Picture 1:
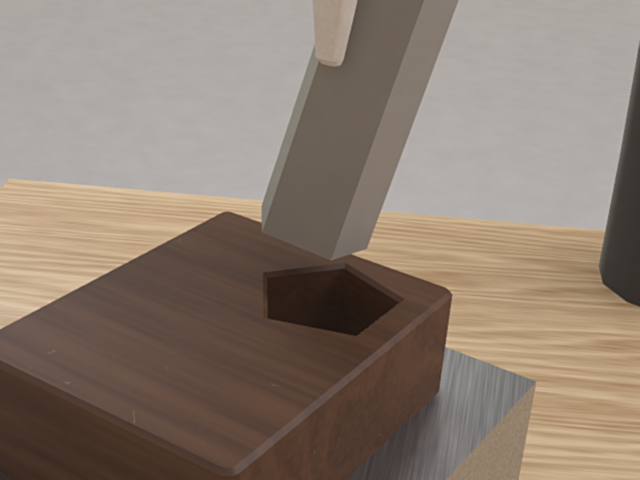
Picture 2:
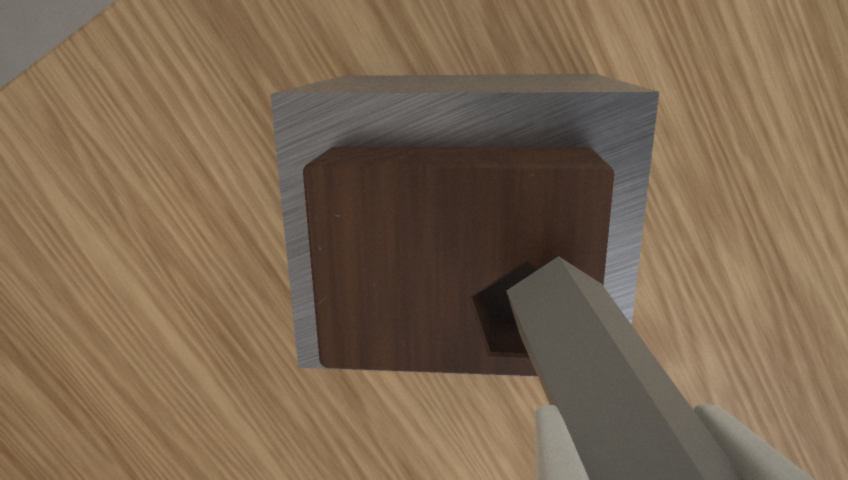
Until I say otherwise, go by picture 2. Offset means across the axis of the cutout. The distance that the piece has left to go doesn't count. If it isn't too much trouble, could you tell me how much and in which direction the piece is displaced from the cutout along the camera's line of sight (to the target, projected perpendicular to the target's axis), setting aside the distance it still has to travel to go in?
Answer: 8 mm toward the camera

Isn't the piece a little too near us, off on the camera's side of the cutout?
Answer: Yes

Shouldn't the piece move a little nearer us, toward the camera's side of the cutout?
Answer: No

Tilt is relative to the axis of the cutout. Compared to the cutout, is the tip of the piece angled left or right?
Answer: Left.

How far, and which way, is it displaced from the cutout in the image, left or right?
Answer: 9 mm right

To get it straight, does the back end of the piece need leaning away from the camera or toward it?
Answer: Toward the camera

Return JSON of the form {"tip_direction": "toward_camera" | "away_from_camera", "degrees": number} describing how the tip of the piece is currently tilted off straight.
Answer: {"tip_direction": "toward_camera", "degrees": 11.8}

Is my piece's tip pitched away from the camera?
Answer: No.
